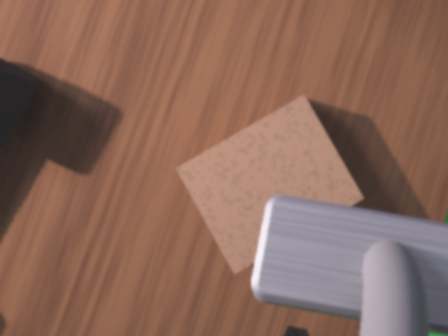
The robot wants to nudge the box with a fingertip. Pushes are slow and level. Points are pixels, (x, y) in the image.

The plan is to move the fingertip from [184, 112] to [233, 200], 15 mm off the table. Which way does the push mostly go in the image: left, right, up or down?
down

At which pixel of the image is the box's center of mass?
[271, 180]

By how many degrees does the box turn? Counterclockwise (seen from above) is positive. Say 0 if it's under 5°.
32
